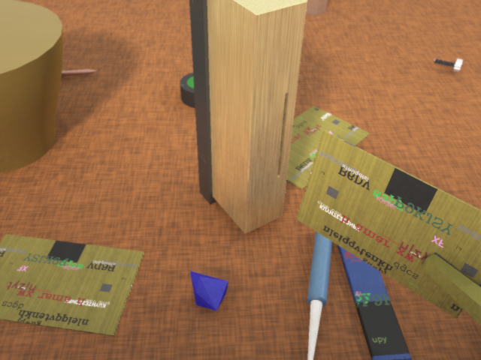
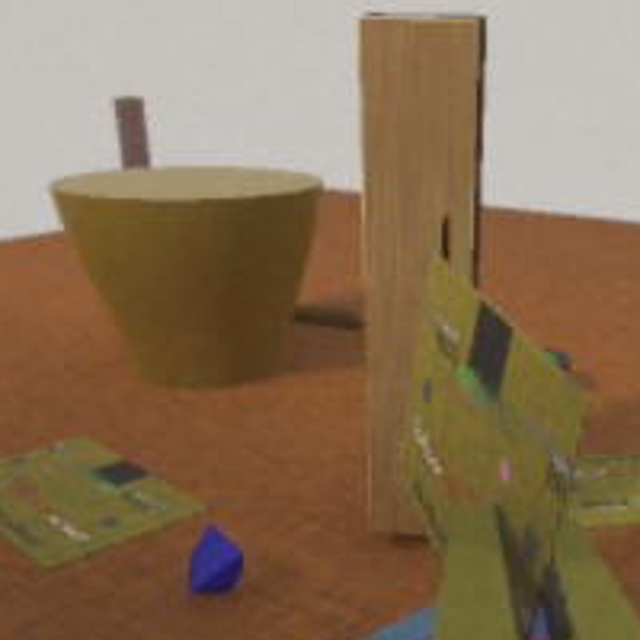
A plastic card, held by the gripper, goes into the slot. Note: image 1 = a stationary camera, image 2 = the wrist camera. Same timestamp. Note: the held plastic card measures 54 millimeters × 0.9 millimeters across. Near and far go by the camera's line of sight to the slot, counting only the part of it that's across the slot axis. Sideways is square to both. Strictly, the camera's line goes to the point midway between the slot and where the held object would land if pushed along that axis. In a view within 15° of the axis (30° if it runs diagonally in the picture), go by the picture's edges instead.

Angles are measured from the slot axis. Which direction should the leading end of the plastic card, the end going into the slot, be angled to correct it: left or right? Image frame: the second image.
right
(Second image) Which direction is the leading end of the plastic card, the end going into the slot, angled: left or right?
left
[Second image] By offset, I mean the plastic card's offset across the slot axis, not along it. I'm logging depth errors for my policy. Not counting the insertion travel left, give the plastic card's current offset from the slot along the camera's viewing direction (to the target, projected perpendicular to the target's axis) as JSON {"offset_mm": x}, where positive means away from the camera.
{"offset_mm": 3.3}
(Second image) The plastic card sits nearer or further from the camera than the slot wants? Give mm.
Further, 3.3 mm.
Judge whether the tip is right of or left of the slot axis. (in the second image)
left
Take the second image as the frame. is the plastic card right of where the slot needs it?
no
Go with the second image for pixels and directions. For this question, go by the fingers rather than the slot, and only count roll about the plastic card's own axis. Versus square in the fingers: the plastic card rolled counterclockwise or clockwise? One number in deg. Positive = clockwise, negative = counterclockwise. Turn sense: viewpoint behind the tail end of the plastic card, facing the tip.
0.0
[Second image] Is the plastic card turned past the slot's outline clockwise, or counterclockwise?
clockwise
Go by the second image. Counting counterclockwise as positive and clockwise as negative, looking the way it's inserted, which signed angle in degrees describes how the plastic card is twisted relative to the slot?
-9.2°
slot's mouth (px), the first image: [282, 138]
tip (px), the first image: [308, 177]
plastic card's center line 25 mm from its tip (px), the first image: [354, 203]
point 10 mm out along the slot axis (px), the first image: [294, 148]
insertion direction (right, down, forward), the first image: [-0.55, -0.58, 0.61]
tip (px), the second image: [415, 367]
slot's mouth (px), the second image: [444, 324]
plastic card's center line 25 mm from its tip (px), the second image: [443, 409]
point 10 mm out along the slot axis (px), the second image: [443, 334]
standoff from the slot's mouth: 29.1 mm
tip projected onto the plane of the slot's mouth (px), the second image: [422, 333]
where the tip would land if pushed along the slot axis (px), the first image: [273, 145]
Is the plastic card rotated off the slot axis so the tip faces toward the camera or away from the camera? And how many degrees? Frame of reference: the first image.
13.2° toward
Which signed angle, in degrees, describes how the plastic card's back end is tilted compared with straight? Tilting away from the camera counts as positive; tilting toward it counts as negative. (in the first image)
+13.2°
